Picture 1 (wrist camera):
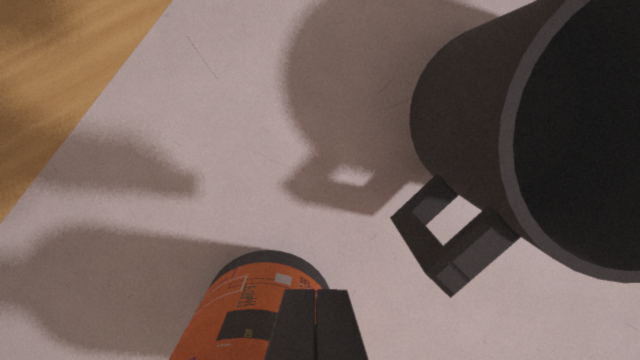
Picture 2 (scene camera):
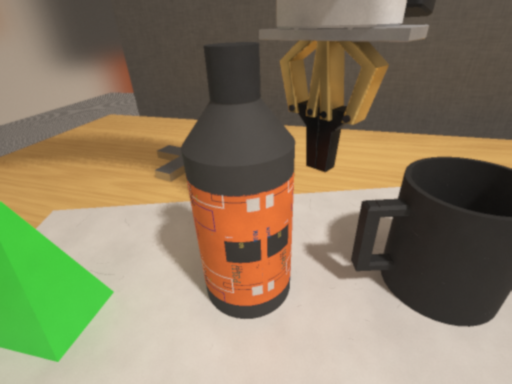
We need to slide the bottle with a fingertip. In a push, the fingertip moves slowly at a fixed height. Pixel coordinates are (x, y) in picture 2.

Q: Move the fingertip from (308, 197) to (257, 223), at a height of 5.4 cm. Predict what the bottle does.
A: It slides along, and stays upright.

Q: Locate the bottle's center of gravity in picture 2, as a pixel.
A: (243, 211)
